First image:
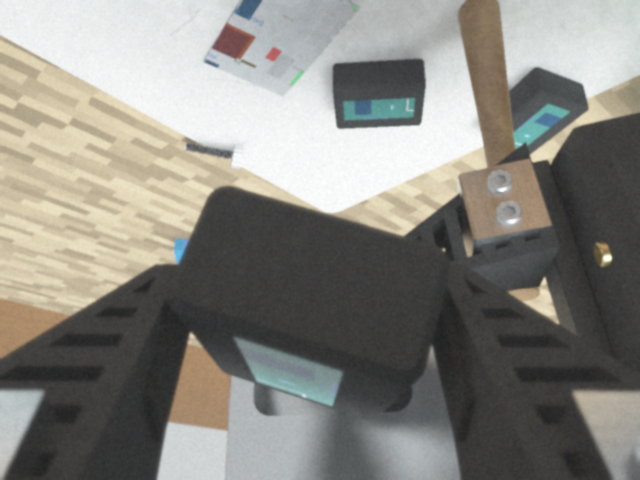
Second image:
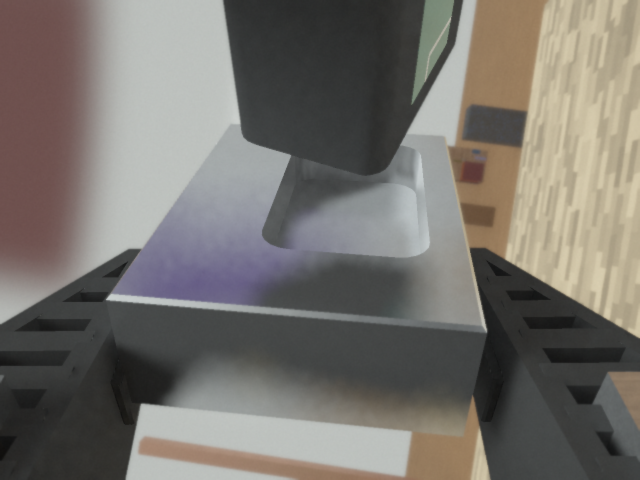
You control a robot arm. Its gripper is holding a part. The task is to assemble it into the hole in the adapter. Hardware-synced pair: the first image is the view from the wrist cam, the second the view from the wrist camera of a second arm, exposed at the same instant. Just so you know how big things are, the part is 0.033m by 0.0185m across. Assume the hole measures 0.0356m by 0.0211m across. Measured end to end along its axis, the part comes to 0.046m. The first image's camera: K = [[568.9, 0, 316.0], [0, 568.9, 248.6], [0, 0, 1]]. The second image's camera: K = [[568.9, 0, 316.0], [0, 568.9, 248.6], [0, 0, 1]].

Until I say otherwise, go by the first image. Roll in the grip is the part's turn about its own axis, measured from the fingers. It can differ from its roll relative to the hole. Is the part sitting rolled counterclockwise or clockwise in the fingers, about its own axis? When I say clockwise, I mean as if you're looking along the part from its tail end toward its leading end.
Clockwise
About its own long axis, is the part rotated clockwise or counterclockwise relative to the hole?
Clockwise
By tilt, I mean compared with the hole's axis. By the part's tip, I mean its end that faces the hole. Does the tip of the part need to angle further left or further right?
Further right
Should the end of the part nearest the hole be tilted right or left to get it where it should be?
right
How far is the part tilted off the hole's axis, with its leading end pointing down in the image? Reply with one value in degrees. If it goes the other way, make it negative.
0
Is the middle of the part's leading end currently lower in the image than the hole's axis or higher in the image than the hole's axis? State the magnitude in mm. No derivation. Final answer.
0.0 mm
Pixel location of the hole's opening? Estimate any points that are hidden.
x=329, y=364
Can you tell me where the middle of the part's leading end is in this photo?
x=309, y=351
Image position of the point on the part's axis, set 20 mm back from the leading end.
x=310, y=326
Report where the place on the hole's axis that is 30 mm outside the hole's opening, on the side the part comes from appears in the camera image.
x=282, y=333
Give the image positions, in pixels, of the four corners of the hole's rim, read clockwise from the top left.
x=256, y=323, x=407, y=311, x=413, y=411, x=252, y=416
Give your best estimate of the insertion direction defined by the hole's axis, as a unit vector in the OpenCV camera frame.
[0.29, 0.36, 0.89]
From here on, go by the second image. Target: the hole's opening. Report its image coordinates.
x=351, y=187
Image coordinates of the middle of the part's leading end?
x=357, y=90
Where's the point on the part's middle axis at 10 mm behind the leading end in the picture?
x=360, y=18
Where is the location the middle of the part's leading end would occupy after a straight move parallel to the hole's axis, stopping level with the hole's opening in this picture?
x=351, y=188
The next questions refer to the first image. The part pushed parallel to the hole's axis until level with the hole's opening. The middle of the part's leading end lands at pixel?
x=329, y=364
